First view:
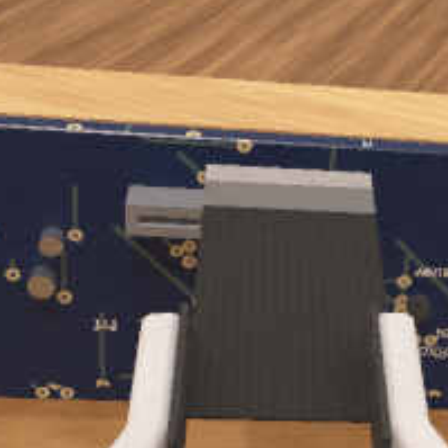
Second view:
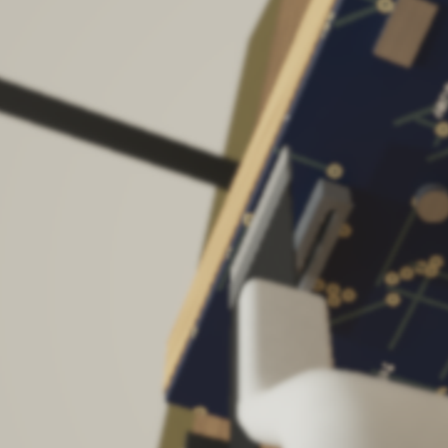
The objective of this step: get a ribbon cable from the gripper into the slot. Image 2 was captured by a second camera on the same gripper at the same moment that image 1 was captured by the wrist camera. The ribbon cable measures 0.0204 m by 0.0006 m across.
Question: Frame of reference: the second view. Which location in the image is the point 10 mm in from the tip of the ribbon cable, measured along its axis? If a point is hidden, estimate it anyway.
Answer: (260, 246)

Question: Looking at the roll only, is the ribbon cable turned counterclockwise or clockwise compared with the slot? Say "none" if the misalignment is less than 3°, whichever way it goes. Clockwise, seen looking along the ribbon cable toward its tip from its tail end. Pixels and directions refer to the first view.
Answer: none

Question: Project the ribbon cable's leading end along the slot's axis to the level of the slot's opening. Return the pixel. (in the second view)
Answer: (259, 201)

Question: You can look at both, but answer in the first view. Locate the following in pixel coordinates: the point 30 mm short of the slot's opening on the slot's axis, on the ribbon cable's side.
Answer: (212, 364)

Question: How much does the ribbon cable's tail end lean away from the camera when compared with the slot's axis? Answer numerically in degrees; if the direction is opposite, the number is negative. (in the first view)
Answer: 0

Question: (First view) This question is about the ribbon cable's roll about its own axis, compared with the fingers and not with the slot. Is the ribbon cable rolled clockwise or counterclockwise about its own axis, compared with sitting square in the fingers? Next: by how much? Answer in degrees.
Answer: 3° clockwise

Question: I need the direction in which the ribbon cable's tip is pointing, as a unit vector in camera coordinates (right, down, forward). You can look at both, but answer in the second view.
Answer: [-0.12, -0.53, 0.84]

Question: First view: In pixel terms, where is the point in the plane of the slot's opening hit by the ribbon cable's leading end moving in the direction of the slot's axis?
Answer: (289, 161)

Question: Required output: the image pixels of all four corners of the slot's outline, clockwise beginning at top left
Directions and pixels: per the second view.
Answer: (329, 209), (335, 211), (280, 329), (273, 327)

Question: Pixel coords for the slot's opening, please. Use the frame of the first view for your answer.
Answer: (221, 224)

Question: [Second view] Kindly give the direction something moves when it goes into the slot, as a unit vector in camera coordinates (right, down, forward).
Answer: [-0.12, -0.53, 0.84]

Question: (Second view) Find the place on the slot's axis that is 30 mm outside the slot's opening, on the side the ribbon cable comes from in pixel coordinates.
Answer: (313, 397)

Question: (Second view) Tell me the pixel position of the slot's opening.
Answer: (303, 271)

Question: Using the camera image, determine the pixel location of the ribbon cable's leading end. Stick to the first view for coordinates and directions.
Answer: (289, 170)

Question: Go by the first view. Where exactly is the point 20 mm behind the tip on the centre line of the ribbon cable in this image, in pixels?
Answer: (290, 256)

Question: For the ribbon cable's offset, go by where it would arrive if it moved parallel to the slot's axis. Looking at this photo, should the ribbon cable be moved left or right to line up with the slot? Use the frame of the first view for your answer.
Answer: It should be moved left.

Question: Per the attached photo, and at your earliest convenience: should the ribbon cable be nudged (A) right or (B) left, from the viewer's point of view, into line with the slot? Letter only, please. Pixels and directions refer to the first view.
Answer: B

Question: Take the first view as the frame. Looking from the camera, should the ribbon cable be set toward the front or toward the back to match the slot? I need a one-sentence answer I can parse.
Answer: It should be set toward the back.

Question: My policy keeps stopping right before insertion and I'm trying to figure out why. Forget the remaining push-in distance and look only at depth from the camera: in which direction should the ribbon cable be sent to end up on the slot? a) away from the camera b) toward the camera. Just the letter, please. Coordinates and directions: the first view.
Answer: a

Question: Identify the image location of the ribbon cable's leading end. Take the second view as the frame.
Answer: (259, 210)

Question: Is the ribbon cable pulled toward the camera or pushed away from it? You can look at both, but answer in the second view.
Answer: pulled

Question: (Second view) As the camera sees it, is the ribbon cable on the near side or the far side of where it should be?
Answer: the near side
